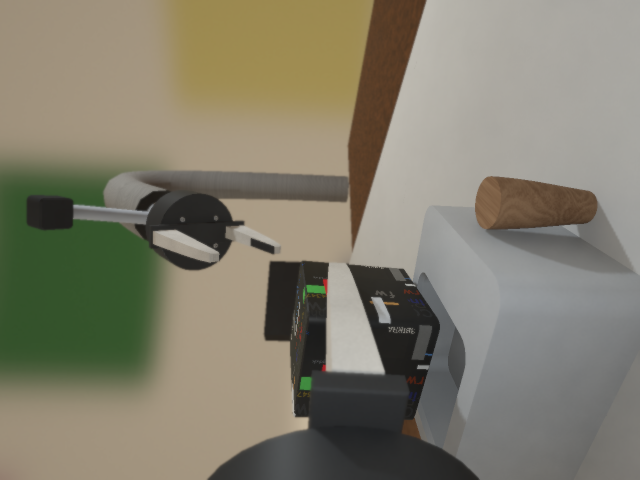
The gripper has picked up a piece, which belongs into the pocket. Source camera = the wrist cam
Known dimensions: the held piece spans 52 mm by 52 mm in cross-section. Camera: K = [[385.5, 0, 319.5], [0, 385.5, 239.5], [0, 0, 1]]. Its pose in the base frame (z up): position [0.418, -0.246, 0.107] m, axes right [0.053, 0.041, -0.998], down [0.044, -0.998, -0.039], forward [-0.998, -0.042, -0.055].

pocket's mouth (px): x=428, y=358
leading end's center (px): x=407, y=338
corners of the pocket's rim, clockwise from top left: x=421, y=271, x=466, y=351, x=436, y=461, x=404, y=363
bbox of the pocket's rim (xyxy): [404, 271, 466, 461]
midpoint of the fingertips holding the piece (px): x=331, y=328
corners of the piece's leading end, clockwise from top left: x=402, y=267, x=441, y=324, x=413, y=422, x=383, y=349
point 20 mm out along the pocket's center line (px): x=383, y=357
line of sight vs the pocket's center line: 71°
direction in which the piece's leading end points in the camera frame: [0.99, 0.09, 0.14]
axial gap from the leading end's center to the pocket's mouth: 5 mm
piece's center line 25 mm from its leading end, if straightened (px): x=355, y=337
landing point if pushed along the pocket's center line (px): x=418, y=339
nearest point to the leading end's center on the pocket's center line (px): x=415, y=358
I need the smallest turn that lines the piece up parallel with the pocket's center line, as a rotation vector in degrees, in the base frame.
[3, -5, 0]
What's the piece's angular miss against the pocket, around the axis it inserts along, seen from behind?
3 degrees counterclockwise
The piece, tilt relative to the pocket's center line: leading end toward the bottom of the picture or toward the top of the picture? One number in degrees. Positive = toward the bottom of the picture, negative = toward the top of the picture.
1
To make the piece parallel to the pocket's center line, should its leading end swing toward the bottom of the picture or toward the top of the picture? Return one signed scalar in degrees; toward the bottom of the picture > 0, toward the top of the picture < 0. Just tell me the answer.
-1
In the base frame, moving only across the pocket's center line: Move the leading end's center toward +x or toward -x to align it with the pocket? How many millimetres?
+x, 14 mm
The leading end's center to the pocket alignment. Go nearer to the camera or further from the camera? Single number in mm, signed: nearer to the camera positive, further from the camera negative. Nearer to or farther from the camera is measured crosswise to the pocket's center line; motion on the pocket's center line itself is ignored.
12
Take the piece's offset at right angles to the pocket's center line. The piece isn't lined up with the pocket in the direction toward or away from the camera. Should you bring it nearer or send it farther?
Nearer
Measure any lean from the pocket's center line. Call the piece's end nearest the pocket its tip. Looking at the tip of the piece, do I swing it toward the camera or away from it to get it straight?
Toward
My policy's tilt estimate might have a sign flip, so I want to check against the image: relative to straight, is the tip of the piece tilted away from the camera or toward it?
The tip is tilted away from the camera.
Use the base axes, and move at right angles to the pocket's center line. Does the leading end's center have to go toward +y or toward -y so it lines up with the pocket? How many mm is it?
-y, 4 mm
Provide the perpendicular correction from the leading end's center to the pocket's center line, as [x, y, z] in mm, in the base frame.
[13.9, -4.5, 0.0]
